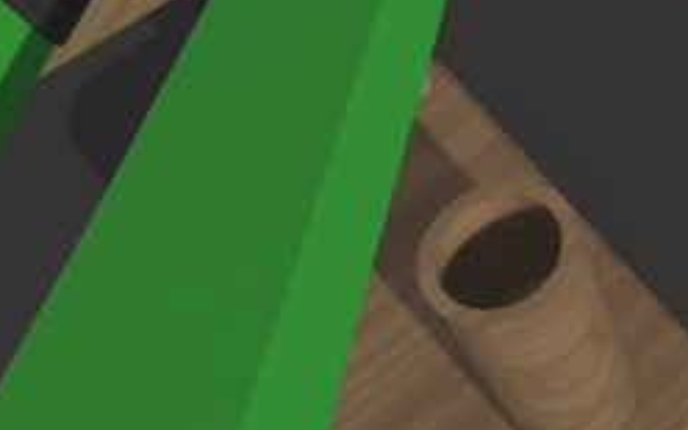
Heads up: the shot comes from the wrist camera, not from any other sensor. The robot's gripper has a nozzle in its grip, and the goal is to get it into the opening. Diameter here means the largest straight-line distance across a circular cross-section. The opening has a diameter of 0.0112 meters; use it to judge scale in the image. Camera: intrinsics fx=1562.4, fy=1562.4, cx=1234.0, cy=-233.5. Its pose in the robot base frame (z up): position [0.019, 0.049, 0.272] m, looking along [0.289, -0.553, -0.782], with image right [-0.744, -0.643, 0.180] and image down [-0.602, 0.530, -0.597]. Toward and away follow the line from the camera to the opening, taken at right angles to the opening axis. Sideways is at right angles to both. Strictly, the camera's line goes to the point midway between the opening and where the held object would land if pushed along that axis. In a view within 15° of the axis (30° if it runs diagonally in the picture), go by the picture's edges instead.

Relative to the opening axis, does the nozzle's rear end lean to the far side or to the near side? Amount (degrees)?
3 degrees to the far side
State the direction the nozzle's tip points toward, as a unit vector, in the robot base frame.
[-0.06, -0.02, -1.00]
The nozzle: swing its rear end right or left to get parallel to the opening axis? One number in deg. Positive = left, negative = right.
-2
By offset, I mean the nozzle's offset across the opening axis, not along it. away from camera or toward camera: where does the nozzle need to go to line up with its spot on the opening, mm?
toward camera, 5.2 mm
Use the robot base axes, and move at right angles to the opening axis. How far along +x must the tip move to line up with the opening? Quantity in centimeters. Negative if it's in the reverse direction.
-0.50
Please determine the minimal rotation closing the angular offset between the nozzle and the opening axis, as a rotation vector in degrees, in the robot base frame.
[1, -4, 0]
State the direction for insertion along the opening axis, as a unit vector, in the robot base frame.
[0.00, 0.00, -1.00]
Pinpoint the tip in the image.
(420, 89)
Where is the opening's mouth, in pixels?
(498, 250)
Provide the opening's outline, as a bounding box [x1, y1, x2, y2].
[434, 194, 562, 309]
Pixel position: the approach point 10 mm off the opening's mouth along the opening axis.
(478, 211)
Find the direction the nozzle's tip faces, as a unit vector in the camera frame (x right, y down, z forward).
[-0.12, 0.62, 0.77]
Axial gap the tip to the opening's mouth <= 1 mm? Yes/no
No
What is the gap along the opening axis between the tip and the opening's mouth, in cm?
2.57
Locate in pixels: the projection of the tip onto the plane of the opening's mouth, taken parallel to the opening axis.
(480, 205)
